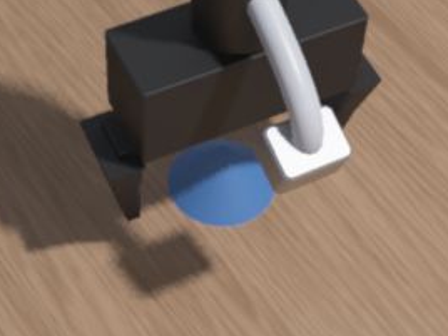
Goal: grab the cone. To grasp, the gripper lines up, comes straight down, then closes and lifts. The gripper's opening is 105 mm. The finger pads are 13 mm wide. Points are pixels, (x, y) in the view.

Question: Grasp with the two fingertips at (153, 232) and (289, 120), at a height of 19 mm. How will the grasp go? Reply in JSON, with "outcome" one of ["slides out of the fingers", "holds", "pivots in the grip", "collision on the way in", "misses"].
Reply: {"outcome": "slides out of the fingers"}
